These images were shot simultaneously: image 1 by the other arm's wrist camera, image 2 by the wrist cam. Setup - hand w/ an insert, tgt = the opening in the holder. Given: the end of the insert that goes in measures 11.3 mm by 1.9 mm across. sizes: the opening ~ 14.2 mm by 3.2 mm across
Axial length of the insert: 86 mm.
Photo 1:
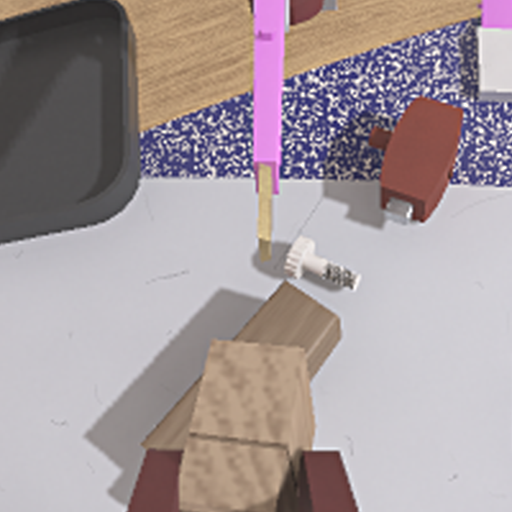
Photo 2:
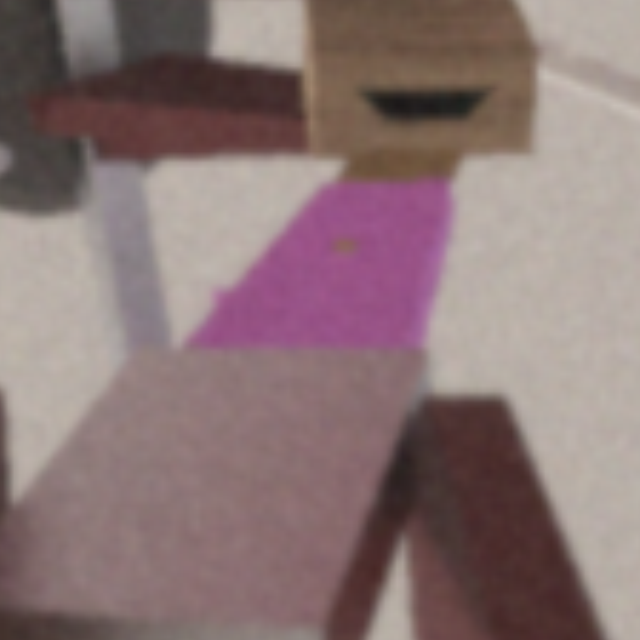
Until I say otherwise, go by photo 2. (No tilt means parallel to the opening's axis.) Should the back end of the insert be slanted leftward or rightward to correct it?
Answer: It should be slanted rightward.
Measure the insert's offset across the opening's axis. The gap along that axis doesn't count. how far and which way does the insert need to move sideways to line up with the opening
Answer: 2.9 mm right
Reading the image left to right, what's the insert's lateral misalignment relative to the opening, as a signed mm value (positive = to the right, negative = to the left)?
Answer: -2.9 mm
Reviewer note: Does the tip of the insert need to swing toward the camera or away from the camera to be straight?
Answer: The tip needs to swing 11° toward the camera.
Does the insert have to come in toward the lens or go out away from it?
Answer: out
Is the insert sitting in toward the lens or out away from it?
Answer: in
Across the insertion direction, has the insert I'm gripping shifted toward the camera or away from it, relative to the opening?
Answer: It has shifted toward the camera.
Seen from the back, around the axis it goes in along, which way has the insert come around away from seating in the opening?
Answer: Counterclockwise
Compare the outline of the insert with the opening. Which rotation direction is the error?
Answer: Counterclockwise
